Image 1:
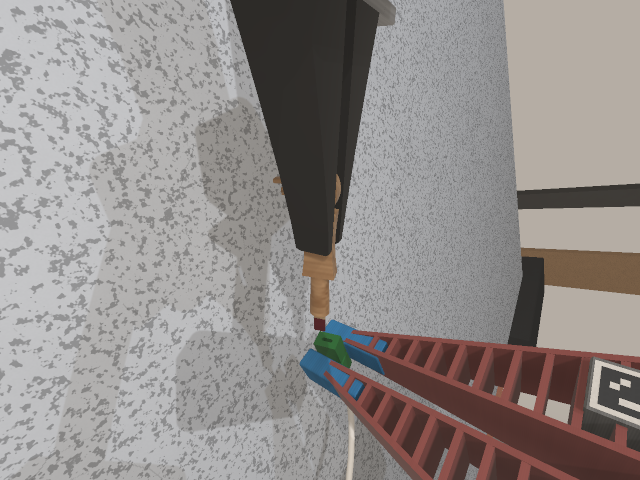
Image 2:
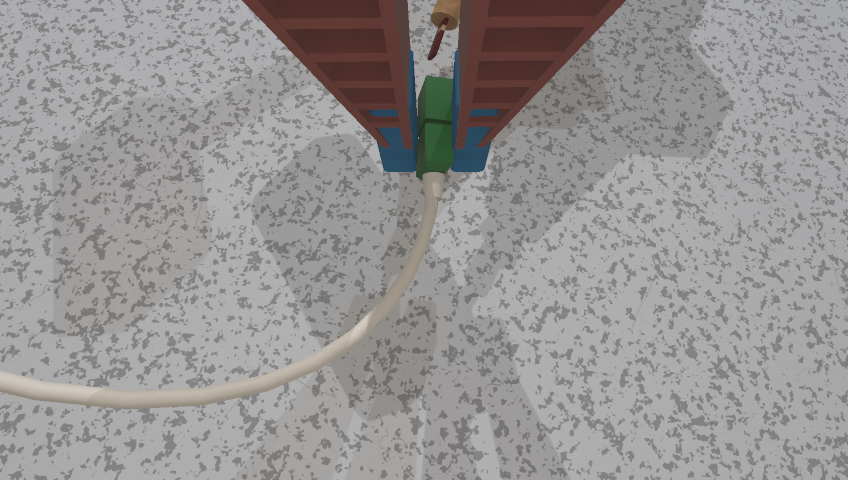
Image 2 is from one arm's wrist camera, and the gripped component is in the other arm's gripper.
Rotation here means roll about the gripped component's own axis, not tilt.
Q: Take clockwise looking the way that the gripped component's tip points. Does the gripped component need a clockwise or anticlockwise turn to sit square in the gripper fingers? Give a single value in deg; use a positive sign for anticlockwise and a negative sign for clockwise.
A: -9

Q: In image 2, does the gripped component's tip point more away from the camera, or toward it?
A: Toward

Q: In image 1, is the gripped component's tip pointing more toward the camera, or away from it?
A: Away
